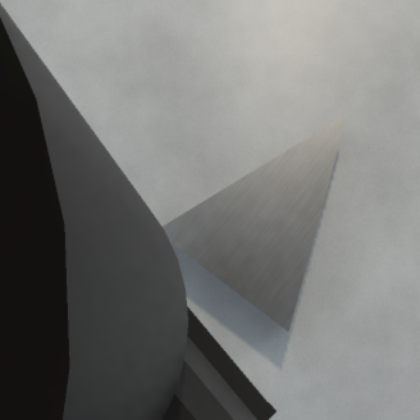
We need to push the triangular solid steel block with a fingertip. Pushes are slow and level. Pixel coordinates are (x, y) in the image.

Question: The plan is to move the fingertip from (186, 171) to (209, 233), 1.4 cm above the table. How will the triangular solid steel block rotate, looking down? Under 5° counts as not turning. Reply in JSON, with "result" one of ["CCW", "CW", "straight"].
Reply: {"result": "CCW"}
